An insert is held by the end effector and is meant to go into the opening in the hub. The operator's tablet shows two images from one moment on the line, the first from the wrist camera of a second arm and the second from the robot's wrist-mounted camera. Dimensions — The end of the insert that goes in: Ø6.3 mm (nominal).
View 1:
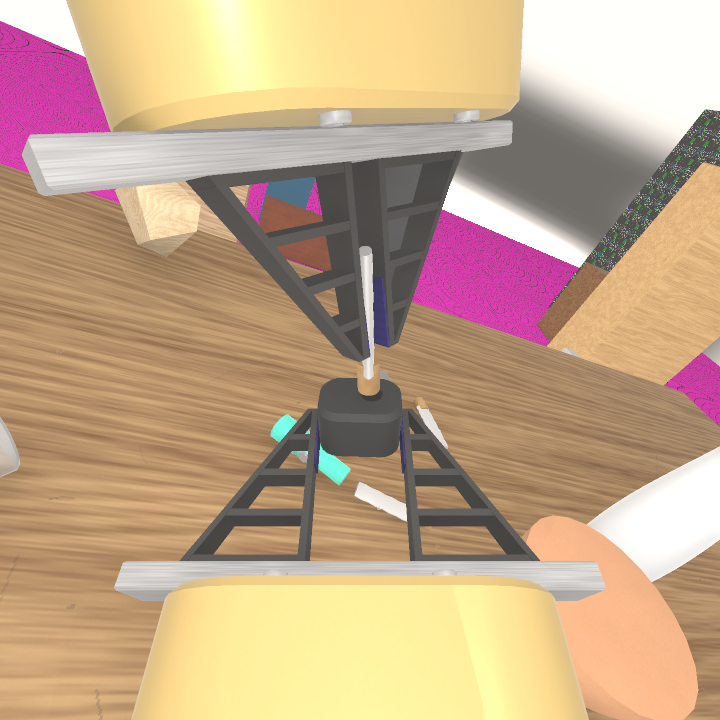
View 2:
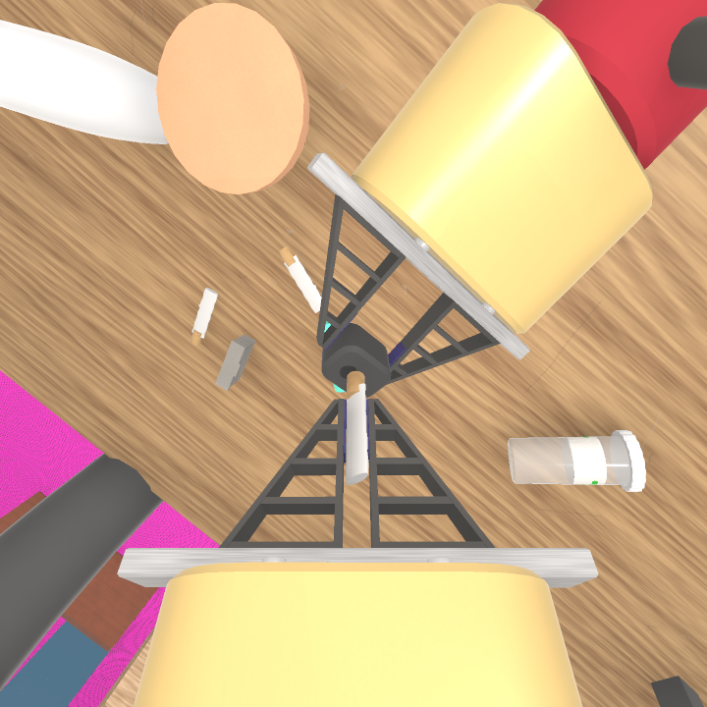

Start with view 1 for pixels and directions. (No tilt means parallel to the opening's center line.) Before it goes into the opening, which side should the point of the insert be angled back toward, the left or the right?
It should be angled back toward the left.

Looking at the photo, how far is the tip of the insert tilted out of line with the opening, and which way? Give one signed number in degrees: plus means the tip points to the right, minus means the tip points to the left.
3°

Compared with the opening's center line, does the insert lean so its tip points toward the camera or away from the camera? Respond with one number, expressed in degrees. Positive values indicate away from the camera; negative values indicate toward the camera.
-5

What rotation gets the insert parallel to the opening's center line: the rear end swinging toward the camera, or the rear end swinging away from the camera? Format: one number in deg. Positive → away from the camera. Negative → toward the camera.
-5

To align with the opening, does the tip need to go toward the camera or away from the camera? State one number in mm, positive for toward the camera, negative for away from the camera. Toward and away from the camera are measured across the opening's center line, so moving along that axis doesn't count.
-2.7

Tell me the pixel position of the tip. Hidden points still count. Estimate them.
[368, 389]

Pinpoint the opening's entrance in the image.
[371, 393]

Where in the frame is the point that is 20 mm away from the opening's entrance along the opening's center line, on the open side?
[373, 336]

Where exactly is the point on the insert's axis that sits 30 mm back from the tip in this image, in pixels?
[366, 288]

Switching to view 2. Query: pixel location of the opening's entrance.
[348, 372]

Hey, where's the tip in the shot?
[355, 376]

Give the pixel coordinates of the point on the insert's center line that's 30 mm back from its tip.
[356, 450]

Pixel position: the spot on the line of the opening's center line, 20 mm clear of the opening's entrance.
[349, 412]

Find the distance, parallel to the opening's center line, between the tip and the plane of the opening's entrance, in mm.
3.9 mm

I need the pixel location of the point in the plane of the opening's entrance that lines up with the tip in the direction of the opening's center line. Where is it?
[355, 369]

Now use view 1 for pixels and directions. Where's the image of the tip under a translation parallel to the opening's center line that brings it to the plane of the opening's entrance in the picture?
[368, 399]

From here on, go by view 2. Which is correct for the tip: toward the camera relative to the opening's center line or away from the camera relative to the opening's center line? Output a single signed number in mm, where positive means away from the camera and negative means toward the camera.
-1.2

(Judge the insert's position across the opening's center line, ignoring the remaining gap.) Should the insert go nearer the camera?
No

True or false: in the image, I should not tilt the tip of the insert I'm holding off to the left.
False

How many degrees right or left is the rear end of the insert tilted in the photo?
2° left.
